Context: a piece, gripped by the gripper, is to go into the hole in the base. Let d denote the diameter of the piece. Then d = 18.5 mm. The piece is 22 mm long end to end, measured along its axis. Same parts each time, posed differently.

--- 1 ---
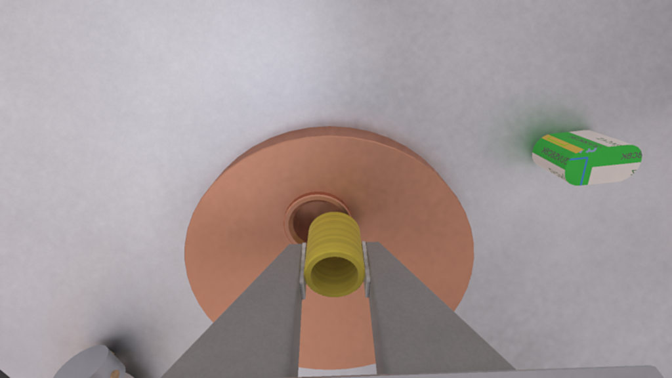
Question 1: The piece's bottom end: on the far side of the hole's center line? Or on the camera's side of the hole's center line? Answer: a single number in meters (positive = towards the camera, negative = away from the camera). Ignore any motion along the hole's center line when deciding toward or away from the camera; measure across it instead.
-0.0015

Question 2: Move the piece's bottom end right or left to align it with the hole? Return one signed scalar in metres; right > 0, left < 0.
-0.0060

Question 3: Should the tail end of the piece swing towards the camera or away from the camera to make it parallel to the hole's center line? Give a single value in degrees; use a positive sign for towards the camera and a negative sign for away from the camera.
+2

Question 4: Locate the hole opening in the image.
(318, 226)

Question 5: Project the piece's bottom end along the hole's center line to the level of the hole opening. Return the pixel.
(334, 230)

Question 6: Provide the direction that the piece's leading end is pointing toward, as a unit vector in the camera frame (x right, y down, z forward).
[-0.01, -0.44, 0.90]

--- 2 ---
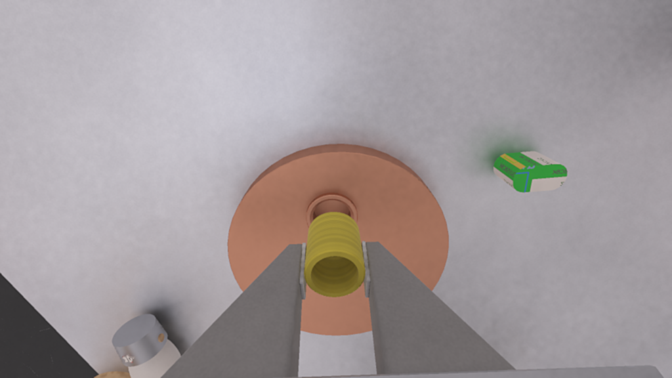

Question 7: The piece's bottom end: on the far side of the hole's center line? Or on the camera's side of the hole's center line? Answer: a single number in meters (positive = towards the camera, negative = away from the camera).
+0.0147

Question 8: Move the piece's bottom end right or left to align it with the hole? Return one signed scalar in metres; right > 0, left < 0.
-0.0006

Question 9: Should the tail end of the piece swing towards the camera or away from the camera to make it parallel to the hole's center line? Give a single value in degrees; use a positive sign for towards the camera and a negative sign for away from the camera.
+1

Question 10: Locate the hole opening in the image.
(331, 218)

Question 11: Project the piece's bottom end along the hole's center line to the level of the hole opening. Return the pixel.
(332, 191)

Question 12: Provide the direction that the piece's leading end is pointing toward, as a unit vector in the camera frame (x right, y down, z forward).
[-0.02, -0.43, 0.90]

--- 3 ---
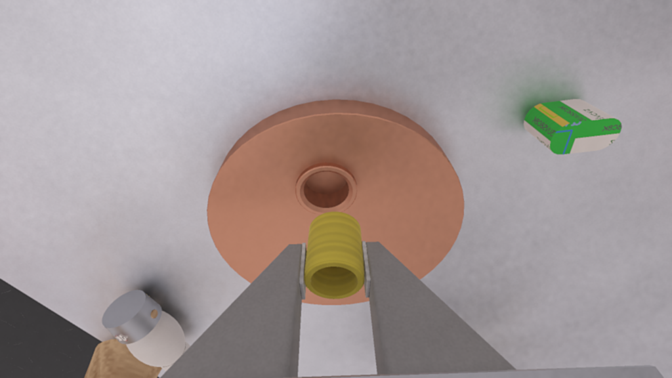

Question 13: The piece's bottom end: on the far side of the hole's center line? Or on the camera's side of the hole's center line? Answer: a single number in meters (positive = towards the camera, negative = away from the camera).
-0.0016

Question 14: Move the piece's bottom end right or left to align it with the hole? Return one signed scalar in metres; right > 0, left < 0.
-0.0028

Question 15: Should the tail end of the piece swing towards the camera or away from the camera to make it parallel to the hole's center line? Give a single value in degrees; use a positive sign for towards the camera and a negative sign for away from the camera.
0

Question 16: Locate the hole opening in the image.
(326, 192)

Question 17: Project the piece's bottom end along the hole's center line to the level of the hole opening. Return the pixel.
(333, 195)

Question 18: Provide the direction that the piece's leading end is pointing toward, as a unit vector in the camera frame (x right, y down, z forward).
[0.01, -0.60, 0.80]
